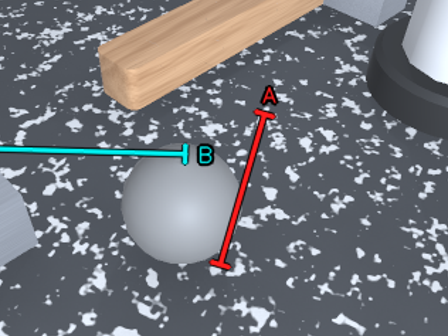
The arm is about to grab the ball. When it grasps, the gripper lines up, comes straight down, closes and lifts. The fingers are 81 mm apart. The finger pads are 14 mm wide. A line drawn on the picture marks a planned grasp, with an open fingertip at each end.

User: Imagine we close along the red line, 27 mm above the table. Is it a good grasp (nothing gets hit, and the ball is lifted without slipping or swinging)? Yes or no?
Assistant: No
